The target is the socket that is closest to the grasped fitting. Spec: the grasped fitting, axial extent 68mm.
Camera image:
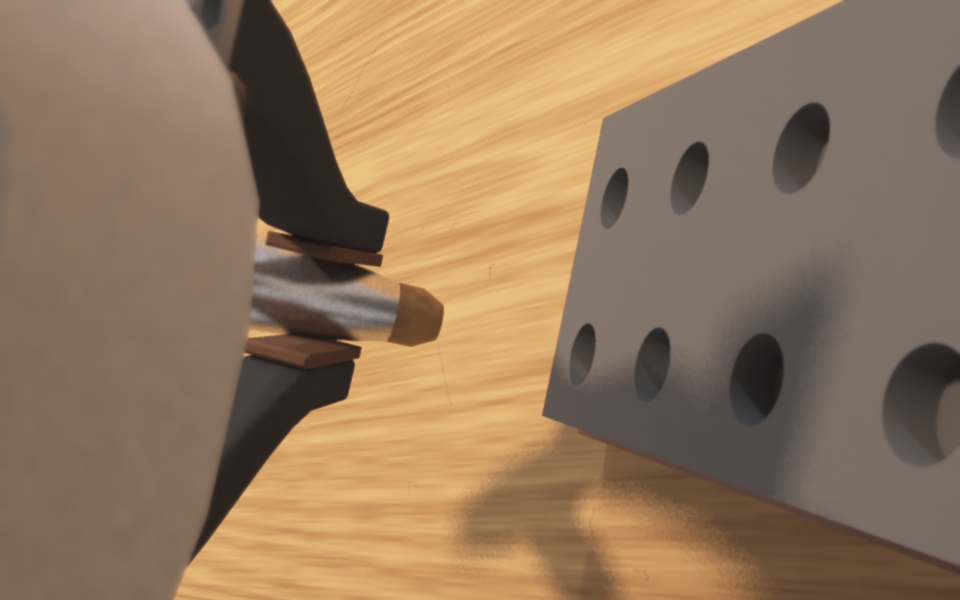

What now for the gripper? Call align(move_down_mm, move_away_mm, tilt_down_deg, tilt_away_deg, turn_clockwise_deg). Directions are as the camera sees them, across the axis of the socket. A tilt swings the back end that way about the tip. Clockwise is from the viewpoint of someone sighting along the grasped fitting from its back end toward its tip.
align(0.1, 0.0, 0, 0, 0)
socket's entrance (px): (582, 354)
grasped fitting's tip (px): (438, 322)
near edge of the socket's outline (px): (593, 356)
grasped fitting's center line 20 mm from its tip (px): (321, 296)
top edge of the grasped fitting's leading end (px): (442, 303)
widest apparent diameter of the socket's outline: 63 px
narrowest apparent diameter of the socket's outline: 23 px
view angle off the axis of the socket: 68.7°
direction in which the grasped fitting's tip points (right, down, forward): [0.94, 0.21, 0.25]
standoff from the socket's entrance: 26.5 mm
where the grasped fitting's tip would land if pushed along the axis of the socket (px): (582, 353)
